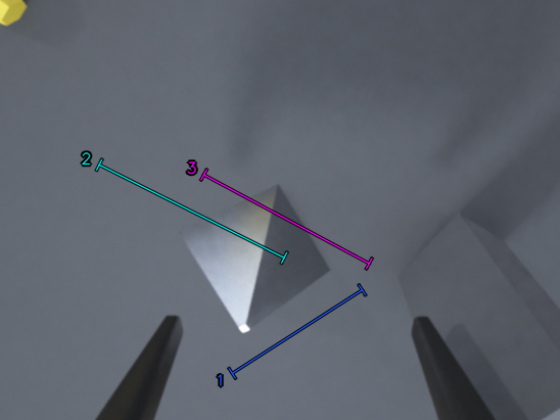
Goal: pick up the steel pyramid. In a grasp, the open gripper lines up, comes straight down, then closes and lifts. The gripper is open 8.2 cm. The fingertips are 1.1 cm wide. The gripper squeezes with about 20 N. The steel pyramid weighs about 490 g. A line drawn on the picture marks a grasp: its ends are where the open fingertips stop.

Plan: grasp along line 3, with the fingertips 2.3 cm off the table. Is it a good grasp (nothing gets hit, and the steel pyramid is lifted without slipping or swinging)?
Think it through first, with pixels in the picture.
Open fingertips: (203, 174) and (369, 263)
Way in: clear.
Between the pads: nothing. They close 0.9 cm to the side of it.
Answer: No.
